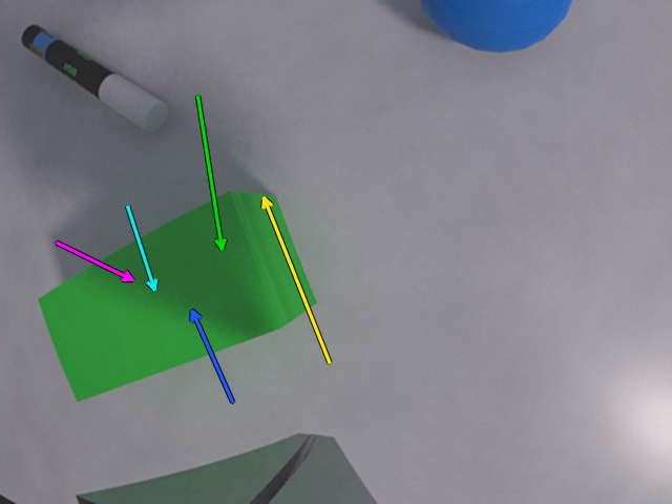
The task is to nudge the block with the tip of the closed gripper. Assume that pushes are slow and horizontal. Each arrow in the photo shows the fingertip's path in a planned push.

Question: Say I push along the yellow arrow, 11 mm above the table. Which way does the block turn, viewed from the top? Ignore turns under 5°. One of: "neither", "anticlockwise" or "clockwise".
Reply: anticlockwise
